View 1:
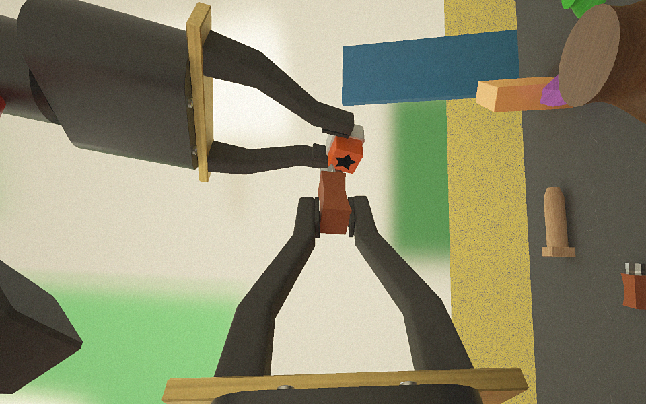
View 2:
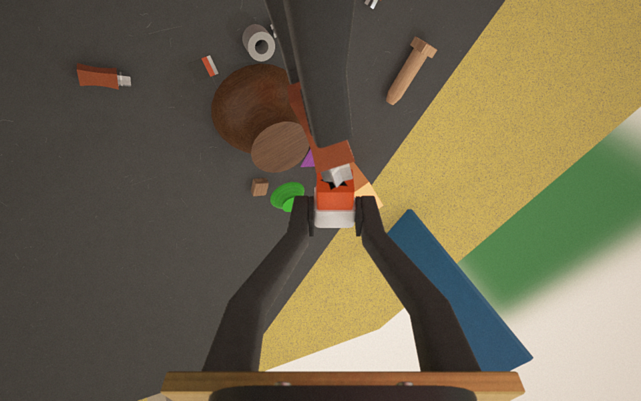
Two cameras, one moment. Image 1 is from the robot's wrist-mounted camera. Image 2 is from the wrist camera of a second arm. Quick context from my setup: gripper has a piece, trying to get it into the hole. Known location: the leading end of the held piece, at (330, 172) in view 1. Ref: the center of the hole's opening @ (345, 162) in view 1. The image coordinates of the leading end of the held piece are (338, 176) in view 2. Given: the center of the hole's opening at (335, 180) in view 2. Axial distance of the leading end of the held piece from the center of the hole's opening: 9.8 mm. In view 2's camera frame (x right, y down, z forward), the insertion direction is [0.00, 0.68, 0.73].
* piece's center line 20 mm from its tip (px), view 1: (332, 193)
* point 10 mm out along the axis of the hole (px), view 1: (345, 174)
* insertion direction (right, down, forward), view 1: [0.02, -0.83, 0.56]
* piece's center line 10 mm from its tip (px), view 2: (333, 159)
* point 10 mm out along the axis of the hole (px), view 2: (335, 163)
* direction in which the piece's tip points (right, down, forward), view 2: [0.26, 0.65, 0.72]
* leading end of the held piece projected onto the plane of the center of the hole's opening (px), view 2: (338, 193)
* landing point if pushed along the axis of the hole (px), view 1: (330, 160)
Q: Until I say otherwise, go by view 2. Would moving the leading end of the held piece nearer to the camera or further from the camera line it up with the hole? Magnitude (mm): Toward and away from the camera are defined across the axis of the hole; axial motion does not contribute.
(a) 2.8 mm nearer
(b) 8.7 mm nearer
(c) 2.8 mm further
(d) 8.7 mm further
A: d
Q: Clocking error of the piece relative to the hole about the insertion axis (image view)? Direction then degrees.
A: CCW 8 deg
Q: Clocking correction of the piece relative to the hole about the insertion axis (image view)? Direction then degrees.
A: CW 8 deg
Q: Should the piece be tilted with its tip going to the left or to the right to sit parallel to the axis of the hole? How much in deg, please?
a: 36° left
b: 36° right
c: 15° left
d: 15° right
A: c
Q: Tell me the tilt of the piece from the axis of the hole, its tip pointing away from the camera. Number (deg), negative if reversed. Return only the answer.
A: 2
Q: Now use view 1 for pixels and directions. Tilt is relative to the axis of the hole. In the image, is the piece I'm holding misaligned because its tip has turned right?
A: No
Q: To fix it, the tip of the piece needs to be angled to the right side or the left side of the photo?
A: It needs to be angled to the right side.
